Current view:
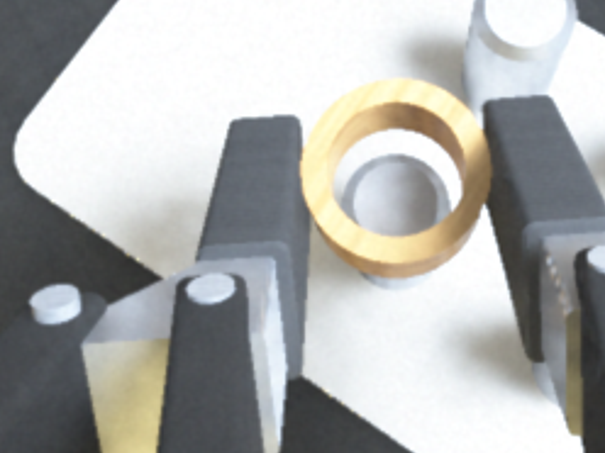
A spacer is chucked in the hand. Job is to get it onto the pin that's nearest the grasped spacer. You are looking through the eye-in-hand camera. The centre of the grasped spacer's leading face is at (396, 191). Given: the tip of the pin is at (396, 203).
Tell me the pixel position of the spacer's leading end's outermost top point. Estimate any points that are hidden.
(395, 109)
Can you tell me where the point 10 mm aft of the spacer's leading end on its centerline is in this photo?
(396, 175)
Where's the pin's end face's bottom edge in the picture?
(396, 245)
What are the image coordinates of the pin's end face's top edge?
(395, 162)
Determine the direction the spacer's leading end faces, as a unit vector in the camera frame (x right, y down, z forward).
[0.05, 0.32, 0.95]
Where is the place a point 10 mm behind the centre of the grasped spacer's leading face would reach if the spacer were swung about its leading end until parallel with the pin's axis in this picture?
(396, 175)
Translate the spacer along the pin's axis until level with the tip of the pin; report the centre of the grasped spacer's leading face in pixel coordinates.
(396, 205)
